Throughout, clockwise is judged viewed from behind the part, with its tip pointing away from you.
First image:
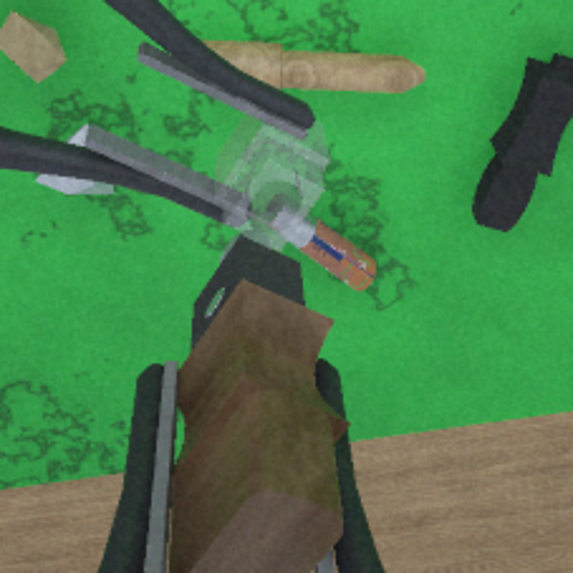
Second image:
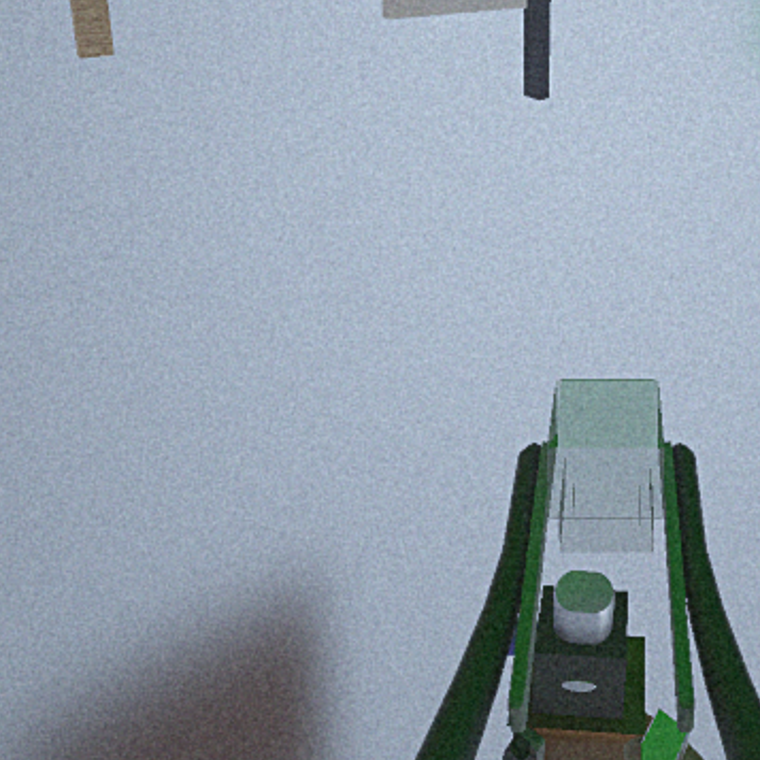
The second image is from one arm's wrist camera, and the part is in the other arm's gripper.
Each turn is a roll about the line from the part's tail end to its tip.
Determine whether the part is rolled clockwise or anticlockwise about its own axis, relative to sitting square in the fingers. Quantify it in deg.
31° clockwise
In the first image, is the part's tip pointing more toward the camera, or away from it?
Away
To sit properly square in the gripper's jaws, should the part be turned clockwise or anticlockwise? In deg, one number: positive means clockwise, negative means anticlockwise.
-31
